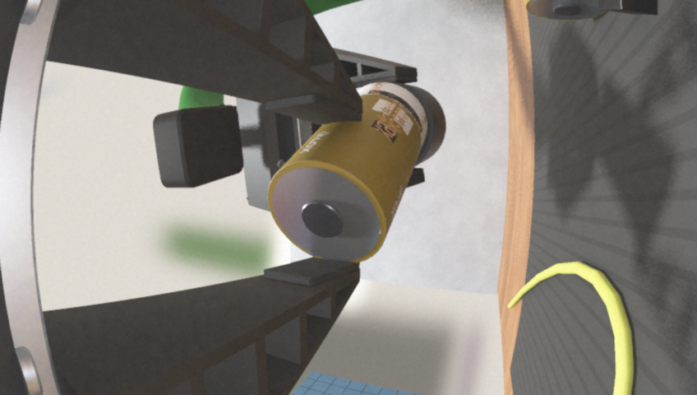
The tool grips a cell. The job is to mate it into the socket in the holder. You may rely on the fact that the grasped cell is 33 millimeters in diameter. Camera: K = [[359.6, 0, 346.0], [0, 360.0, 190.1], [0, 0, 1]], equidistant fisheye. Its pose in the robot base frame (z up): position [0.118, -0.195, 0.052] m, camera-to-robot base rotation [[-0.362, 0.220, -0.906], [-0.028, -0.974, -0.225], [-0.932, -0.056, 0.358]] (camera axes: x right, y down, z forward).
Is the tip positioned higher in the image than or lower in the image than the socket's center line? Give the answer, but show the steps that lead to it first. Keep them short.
Tip at x=385, y=122, socket at x=388, y=128
Gap along the axis ≈ 6.1 mm
Pushed straight in, it lands at x=390, y=121
Its miss has a component of 5.9 px toward the top of the picture
Scale that way ≈ 2.46 px/mm
Offset = 5.9 / 2.46 = 2.4 mm
Answer: higher
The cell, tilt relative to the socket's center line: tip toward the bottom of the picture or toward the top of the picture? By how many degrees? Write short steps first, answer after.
Tip at x=385, y=122
50 mm back along its center line: x=338, y=194
If it were straight, that would be at x=320, y=130
The difference has a component of 66.2 px toward the bottom of the picture
At about 3.7 px/mm, that's 66.2 / 3.7 = 17.9 mm
Its rear end leans asin(17.9 / 50) = 21° that way, so its tip points toward the top of the picture
Answer: up, 21°
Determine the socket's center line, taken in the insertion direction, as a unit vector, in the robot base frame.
[-1.00, 0.00, -0.09]
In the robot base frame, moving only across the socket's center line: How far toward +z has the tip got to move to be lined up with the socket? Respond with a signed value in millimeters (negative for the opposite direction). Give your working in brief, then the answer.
Move toward the bottom of the picture ≈ 2.4 mm, along [0.01, -0.99, -0.14]
Move away from the viewer ≈ 1.6 mm, along [-0.09, -0.14, 0.99]
z: 2.4 × -0.14 + 1.6 × 0.99 = 1.2 mm
Answer: 1.2
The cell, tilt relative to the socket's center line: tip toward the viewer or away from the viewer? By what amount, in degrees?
away, 1°
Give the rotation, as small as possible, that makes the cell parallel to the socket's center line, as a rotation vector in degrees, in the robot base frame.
[-2, -4, 21]
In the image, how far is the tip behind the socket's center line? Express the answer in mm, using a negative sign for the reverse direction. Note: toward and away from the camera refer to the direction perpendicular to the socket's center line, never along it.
-1.6
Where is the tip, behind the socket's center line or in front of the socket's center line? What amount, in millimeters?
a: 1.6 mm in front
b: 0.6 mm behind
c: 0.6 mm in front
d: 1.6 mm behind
a
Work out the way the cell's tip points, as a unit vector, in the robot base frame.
[-0.94, 0.35, -0.02]
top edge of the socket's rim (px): x=381, y=86
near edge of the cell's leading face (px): x=426, y=116
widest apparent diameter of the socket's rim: 85 px
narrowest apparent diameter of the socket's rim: 79 px
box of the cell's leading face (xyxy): [346, 82, 427, 159]
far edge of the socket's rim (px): x=350, y=133
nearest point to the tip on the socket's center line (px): x=382, y=129
